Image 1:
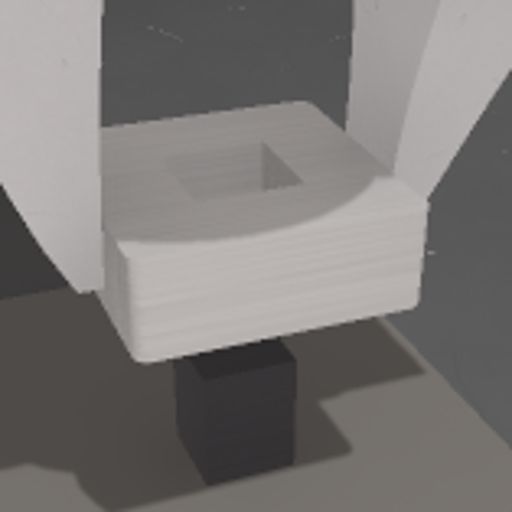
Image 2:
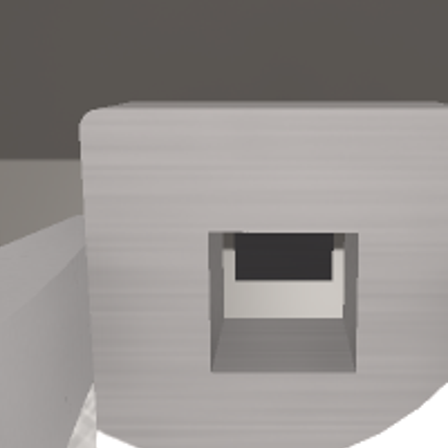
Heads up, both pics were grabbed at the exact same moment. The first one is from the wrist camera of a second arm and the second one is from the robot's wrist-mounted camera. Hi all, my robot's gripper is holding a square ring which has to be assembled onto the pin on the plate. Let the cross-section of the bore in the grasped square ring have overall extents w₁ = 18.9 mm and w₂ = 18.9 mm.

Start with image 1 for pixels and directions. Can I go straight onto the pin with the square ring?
Yes. It's lined up and straight, so slide it straight on.
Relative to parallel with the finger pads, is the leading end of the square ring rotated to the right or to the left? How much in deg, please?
Right, 0.1°
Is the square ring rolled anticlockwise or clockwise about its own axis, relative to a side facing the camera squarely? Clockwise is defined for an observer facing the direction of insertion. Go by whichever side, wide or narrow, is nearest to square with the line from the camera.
Anticlockwise
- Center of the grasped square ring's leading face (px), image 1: (231, 265)
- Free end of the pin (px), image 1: (233, 345)
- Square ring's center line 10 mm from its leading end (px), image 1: (231, 213)
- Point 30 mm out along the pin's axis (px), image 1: (230, 193)
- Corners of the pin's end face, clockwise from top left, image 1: (171, 331), (260, 313), (297, 360), (203, 380)
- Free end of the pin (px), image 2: (283, 234)
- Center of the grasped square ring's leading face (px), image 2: (283, 261)
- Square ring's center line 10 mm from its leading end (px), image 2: (283, 283)
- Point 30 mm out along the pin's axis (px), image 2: (283, 290)
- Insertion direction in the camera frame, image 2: [0.00, -0.17, 0.99]
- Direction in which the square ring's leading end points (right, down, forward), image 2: [0.00, -0.17, 0.98]
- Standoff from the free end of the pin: 16 mm
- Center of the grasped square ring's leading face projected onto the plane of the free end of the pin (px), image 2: (283, 234)
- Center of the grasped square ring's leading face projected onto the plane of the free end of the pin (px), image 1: (233, 345)
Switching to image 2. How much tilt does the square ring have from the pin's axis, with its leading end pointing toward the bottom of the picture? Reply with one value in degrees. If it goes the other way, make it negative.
-0.5
